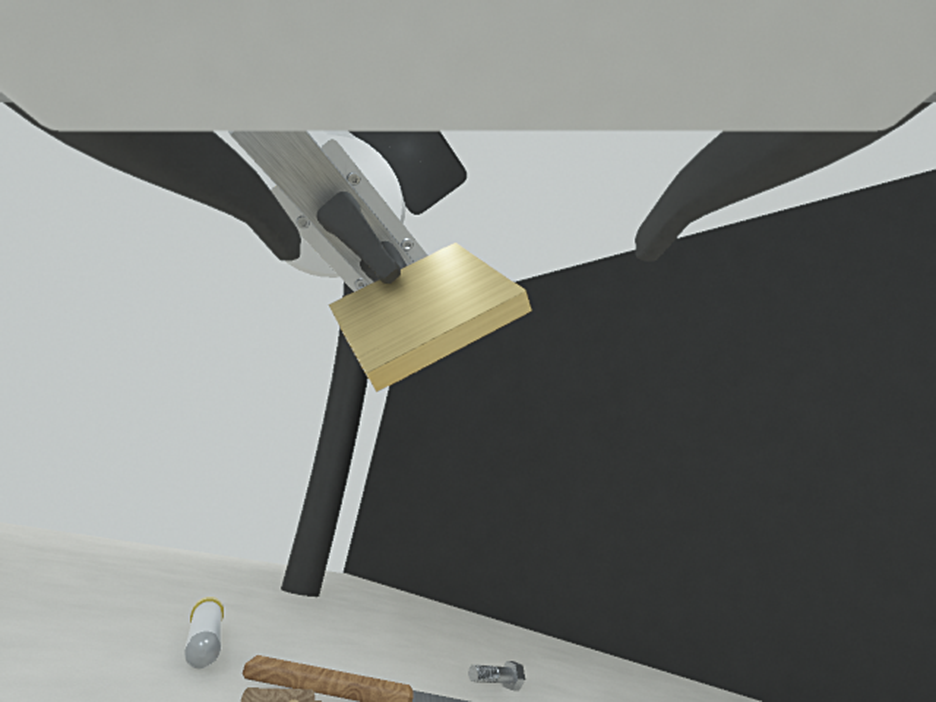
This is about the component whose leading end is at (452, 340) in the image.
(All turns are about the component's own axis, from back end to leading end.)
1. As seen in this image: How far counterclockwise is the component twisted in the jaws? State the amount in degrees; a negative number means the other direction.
-16

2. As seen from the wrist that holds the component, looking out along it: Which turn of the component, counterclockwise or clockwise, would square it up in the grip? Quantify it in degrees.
Clockwise, 16°

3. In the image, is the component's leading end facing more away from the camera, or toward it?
Toward

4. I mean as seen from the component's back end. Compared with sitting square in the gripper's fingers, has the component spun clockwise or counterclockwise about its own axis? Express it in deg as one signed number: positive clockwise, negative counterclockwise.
-16
